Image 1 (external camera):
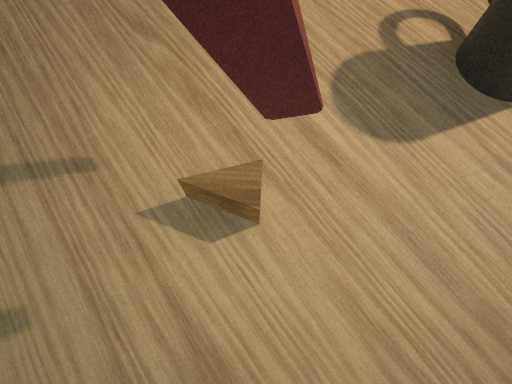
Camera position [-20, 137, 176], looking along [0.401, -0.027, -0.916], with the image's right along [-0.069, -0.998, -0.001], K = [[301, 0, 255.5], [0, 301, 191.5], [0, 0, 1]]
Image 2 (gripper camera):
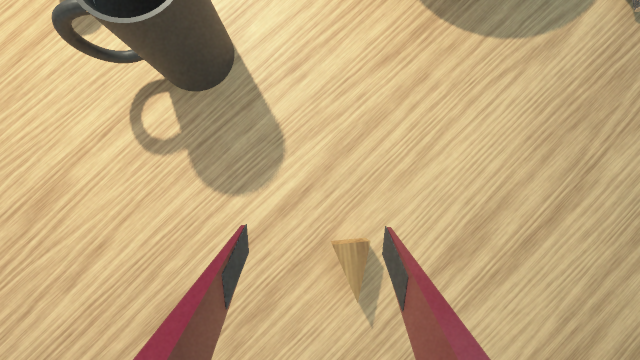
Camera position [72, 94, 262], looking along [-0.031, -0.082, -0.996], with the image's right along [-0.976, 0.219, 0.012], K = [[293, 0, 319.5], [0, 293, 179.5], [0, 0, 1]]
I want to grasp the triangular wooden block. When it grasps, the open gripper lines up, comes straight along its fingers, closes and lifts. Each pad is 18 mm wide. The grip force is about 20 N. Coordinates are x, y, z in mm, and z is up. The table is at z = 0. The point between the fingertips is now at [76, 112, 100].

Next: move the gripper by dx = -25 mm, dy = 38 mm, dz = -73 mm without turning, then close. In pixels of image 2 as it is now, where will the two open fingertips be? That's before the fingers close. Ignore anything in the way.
[310, 268] and [404, 269]

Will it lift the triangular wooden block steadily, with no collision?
No.

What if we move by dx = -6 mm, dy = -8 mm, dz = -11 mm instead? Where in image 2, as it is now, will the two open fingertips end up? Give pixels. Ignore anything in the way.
[259, 220] and [385, 222]

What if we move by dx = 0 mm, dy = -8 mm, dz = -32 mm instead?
[256, 221] and [369, 222]

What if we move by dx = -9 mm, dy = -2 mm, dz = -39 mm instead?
[274, 226] and [383, 228]

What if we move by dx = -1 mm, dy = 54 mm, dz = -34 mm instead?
[278, 315] and [393, 316]

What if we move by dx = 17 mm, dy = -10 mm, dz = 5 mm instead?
[210, 228] and [350, 230]

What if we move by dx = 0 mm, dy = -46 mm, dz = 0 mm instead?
[231, 157] and [364, 159]

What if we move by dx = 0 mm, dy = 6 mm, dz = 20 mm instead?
[241, 256] and [395, 257]
